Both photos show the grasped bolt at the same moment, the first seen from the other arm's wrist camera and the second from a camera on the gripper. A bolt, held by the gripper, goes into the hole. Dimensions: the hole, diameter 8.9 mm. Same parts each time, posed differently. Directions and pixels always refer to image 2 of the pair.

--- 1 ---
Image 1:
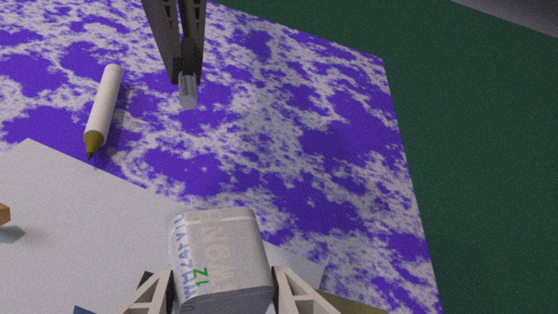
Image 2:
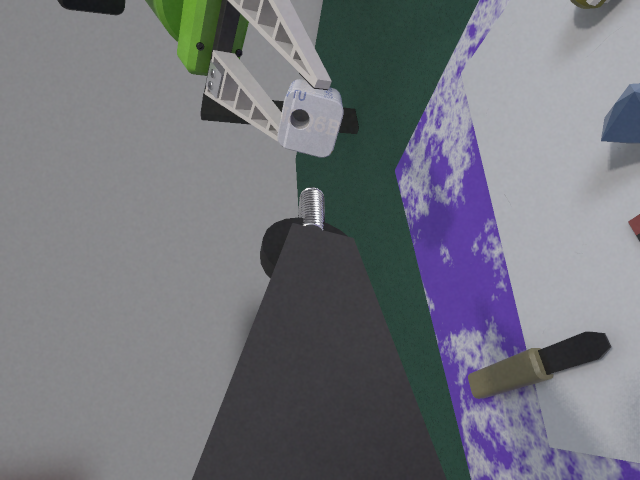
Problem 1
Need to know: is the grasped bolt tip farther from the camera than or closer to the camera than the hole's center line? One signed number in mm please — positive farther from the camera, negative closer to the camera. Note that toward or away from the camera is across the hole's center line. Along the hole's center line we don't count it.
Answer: 5.3
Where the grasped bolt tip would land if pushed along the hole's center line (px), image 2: [316, 133]
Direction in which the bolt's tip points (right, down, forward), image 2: [0.00, -0.63, 0.78]

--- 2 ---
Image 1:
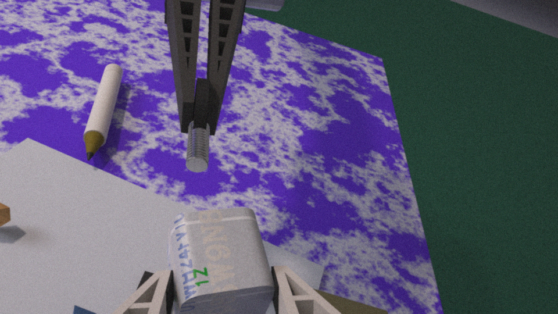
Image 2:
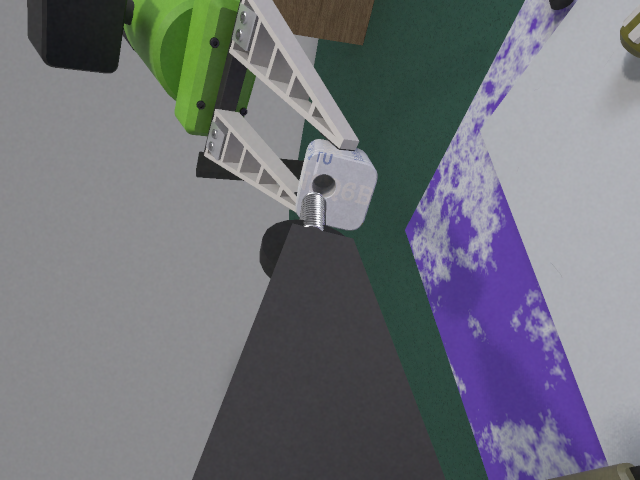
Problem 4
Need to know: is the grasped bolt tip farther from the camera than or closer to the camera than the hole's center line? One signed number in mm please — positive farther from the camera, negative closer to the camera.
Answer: -1.3
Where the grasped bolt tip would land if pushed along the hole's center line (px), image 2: [314, 183]
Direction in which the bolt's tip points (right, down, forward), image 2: [0.03, -0.58, 0.81]
